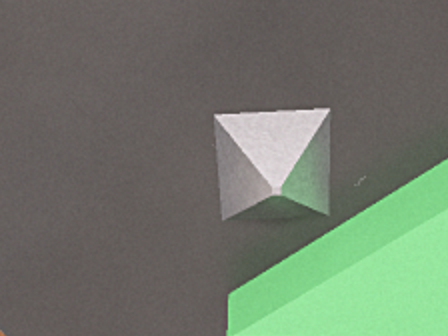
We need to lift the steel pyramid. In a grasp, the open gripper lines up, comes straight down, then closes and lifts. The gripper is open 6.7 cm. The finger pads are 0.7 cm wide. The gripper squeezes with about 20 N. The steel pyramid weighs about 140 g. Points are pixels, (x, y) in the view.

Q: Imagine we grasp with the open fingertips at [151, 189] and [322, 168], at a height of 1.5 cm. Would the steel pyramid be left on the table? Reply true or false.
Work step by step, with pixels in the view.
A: Way in: clear.
The fingers overlap it by 1.0 cm from their tips.
They meet a corner or a slope.
That's too steep for friction to hold.
Answer: true
